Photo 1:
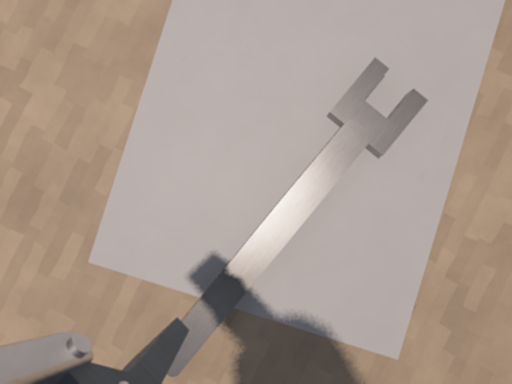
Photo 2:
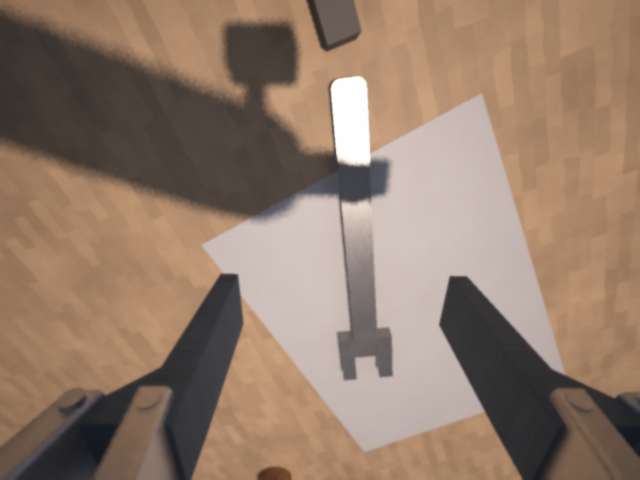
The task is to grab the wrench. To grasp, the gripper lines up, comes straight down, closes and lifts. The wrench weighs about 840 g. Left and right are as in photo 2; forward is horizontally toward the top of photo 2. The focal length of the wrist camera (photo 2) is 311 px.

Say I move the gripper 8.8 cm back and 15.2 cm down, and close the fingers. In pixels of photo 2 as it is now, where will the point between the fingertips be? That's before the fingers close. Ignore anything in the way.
(328, 281)

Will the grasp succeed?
No.

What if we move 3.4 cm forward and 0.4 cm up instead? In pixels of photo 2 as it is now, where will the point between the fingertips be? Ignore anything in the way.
(347, 217)

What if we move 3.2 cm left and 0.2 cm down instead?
(258, 297)

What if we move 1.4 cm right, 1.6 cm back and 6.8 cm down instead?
(356, 254)

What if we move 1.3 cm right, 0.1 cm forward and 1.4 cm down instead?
(373, 278)

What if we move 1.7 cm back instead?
(341, 336)

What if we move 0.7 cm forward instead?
(343, 285)

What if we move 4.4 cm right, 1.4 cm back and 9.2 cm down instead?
(399, 234)

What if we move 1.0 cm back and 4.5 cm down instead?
(335, 265)
